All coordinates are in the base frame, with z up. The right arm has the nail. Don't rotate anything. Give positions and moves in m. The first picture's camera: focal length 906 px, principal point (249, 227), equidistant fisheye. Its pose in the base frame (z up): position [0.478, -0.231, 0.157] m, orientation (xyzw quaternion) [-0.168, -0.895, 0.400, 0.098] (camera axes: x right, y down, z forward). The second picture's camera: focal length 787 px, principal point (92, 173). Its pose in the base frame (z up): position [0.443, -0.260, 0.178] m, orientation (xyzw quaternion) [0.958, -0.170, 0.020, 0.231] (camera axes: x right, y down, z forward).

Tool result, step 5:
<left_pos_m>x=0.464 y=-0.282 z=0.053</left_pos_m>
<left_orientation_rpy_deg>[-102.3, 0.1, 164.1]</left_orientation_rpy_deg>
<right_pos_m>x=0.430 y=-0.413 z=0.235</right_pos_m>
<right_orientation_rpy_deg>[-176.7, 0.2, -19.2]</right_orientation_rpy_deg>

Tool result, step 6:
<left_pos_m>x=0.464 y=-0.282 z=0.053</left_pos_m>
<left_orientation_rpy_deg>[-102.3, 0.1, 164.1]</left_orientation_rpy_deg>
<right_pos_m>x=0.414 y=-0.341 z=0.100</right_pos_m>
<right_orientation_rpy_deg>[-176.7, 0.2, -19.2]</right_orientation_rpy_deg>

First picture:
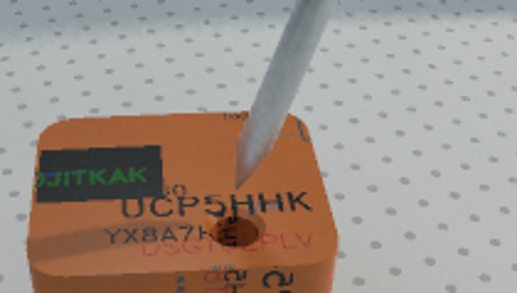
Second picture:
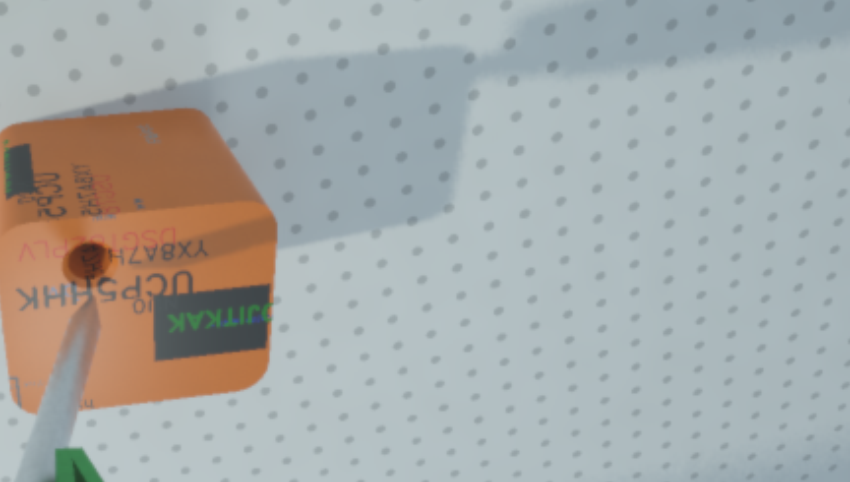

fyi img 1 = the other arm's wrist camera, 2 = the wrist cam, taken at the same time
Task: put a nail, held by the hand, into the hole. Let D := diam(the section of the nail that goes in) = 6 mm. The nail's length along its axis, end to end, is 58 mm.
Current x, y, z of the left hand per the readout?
x=0.464 y=-0.282 z=0.053
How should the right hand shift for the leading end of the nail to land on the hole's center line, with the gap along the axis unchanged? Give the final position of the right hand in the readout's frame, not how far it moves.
x=0.415 y=-0.338 z=0.100
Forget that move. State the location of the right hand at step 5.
x=0.430 y=-0.413 z=0.235
